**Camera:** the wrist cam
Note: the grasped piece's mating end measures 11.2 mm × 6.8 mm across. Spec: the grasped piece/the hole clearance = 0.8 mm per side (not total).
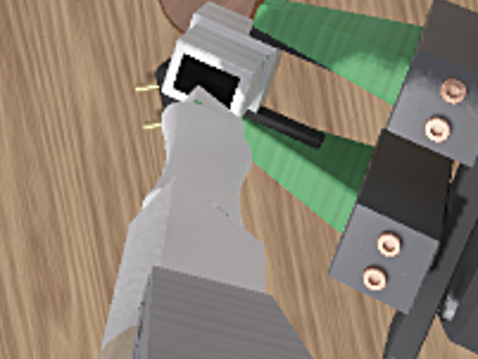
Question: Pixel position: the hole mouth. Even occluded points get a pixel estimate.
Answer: [205, 83]
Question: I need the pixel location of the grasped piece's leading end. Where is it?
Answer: [209, 114]
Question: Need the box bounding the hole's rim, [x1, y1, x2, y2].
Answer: [171, 52, 240, 114]
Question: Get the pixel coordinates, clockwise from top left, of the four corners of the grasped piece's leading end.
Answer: [198, 85], [242, 119], [220, 143], [176, 109]
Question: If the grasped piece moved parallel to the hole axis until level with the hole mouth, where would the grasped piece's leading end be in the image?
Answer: [228, 92]
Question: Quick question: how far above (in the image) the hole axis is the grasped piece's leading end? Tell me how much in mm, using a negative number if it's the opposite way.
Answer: -1.4
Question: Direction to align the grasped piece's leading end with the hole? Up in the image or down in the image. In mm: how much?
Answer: Up, 1.4 mm
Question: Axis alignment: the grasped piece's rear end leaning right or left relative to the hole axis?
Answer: Right
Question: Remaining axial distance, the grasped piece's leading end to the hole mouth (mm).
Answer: 11.4 mm
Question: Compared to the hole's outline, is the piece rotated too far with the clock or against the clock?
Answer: with
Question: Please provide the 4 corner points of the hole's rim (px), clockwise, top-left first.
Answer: [183, 52], [240, 78], [228, 114], [171, 88]
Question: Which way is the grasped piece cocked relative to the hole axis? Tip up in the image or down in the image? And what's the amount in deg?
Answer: Up, 3.4°
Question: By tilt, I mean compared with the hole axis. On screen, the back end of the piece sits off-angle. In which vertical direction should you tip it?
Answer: Up
